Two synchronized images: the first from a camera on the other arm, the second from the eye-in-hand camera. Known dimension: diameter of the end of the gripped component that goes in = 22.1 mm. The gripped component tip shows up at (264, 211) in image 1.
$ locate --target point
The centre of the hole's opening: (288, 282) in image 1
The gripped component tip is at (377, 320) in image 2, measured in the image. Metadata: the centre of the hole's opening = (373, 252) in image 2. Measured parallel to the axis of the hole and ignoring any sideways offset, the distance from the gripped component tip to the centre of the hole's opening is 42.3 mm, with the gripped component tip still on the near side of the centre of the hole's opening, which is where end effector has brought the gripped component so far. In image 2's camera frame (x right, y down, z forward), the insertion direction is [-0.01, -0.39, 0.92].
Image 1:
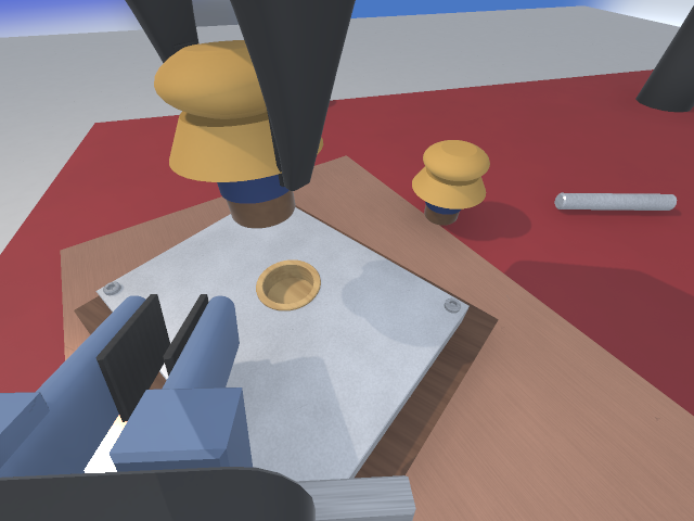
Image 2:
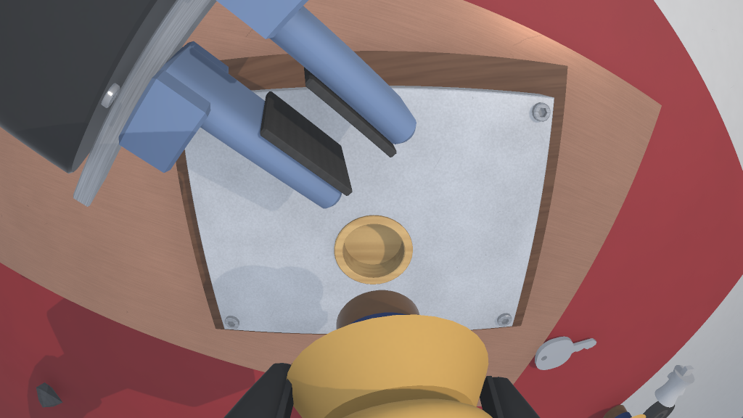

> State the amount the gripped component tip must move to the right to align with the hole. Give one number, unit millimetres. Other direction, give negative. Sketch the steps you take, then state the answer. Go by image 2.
Tip at (377, 320), hole at (373, 252)
Gap along the axis ≈ 42.3 mm
Pushed straight in, it lands at (374, 244)
Its miss has a component of 1.1 px to the right
Scale that way ≈ 2.71 px/mm
Offset = 1.1 / 2.71 = 0.4 mm
Answer: -0.4
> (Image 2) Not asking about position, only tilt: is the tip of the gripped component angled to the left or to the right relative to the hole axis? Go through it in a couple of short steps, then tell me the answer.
Tip at (377, 320)
30 mm back along its center line: (395, 415)
If it were straight, that would be at (381, 412)
The difference has a component of 13.2 px to the right
At about 4.89 px/mm, that's 13.2 / 4.89 = 2.7 mm
Its rear end leans asin(2.7 / 30) = 5° that way, so its tip points to the left
Answer: left
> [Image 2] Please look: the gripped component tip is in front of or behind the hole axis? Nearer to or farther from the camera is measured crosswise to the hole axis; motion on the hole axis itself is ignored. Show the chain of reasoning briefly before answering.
Image 2: tip at (377, 320), hole at (373, 252)
Image 1: tip at (264, 211), hole at (288, 282)
Let g be the gap along the axis, d the offset away from image 2's camera, and s the offset to the right in image 2
s ≈ 0.4 mm
In image 2 it looks 18.2 mm out along the axis: 0.5 g + 0.87 d = 18.2
In image 1 it looks -2.9 mm across the axis (right is positive): 0.81 d - 0.58 s = -2.9
Solving: g = 42.1 mm, d = -3.3 mm
Answer: in front
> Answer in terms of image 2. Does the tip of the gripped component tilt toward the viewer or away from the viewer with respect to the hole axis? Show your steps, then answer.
If it were straight, the gripped component would be seen about 41° from end-on
It's seen about 44° from end-on
Its rear end leans 44 - 41 = 3° away from the viewer, so its tip points toward the viewer
Answer: toward
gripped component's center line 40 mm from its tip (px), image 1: (233, 82)
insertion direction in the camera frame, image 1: [0.01, 0.68, 0.73]
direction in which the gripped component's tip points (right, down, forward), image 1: [0.04, 0.75, 0.66]
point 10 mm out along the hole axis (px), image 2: (374, 266)
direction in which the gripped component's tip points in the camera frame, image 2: [-0.11, -0.44, 0.89]
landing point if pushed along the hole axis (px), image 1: (282, 286)
